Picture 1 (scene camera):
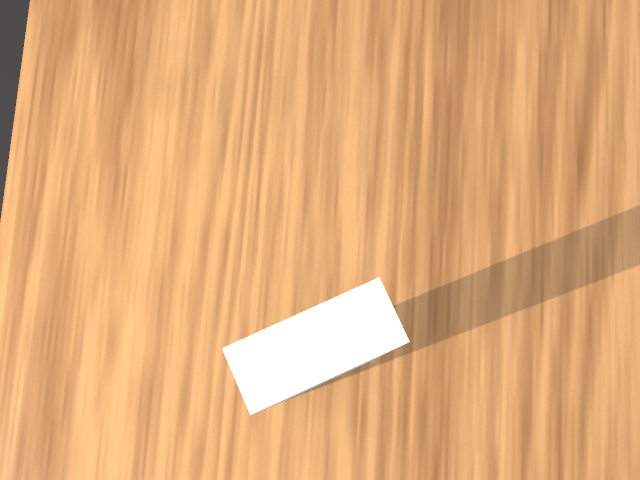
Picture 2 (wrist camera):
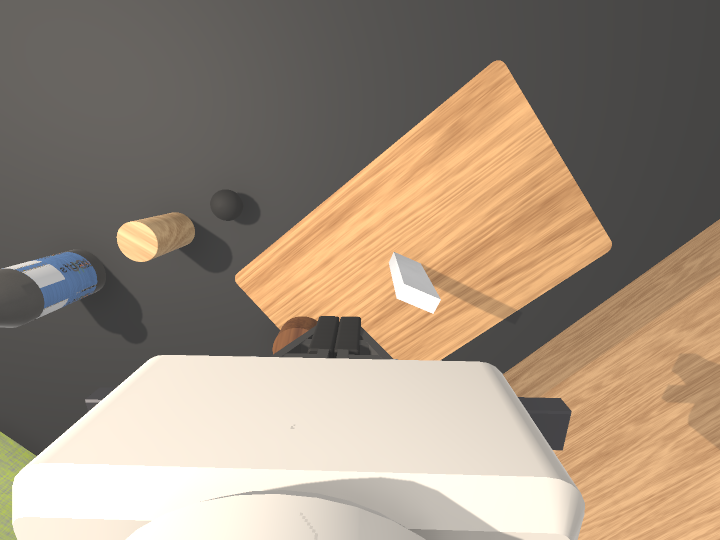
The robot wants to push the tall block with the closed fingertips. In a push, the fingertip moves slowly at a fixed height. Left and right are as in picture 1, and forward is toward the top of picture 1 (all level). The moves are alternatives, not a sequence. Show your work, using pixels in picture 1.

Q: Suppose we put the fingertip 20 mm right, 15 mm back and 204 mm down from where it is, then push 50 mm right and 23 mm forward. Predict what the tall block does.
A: Center of mass: (317, 355)
Path: (103, 450) to (299, 360)
The push is 84 mm up, and the edge of the base is 19 mm past the center of mass.
Tipping takes table friction over about 0.2, and most tables have more.
Answer: It starts to tip over.

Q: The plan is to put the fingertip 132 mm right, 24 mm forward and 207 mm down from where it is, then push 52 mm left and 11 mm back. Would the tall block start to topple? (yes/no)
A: Center of mass: (317, 355)
Path: (531, 298) to (337, 339)
The push is 81 mm up, and the edge of the base is 19 mm past the center of mass.
Tipping takes table friction over about 0.2, and most tables have more.
Answer: yes
